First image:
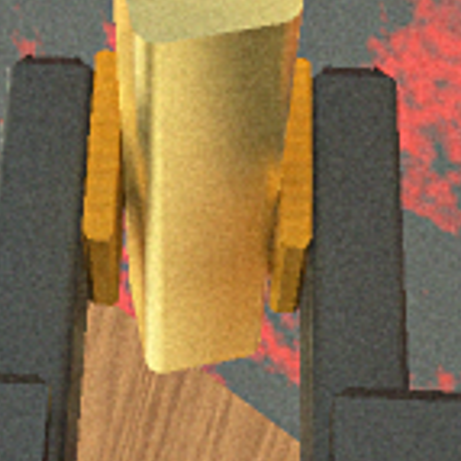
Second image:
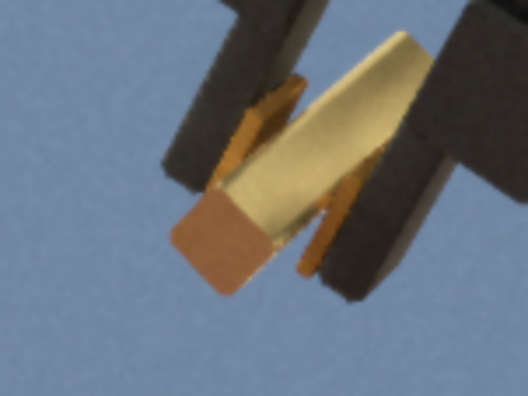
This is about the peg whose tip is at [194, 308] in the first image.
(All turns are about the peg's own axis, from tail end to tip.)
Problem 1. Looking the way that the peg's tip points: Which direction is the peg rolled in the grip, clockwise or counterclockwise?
Counterclockwise
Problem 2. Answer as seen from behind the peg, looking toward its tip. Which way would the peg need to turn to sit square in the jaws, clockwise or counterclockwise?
Clockwise
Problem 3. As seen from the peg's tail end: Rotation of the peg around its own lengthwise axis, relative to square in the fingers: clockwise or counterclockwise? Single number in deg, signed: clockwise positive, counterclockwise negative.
-14
